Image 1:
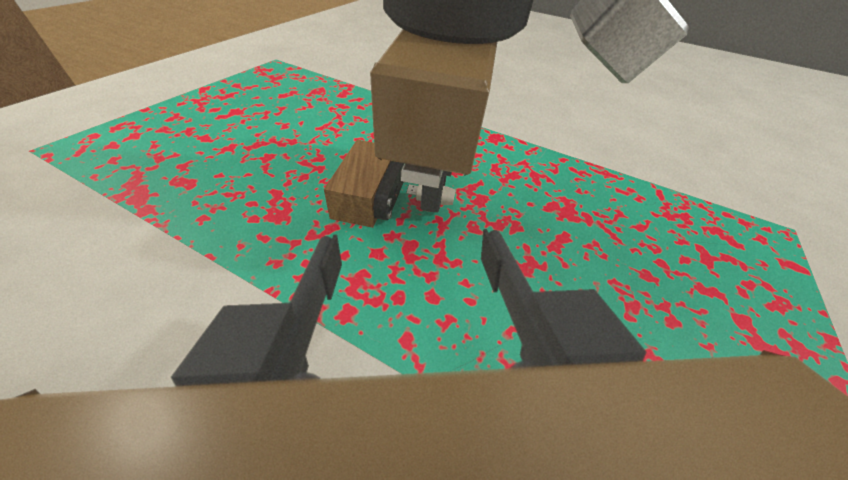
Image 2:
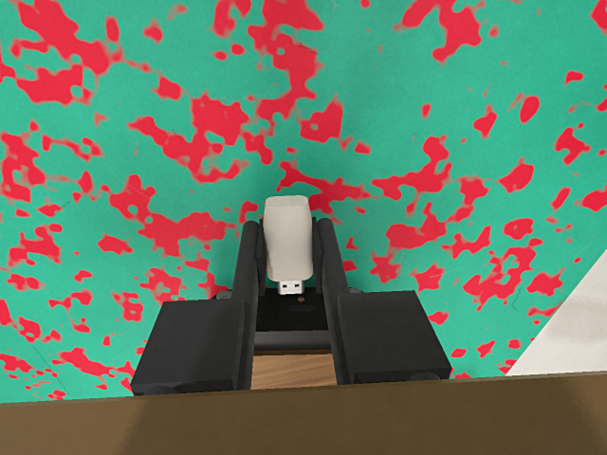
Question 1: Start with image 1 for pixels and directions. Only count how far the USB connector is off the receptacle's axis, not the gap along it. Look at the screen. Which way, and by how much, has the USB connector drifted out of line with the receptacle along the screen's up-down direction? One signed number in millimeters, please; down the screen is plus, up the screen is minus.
-2.3 mm

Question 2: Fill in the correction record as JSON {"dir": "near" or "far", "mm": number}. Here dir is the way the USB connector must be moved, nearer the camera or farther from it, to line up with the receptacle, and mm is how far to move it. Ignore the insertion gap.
{"dir": "near", "mm": 1.8}
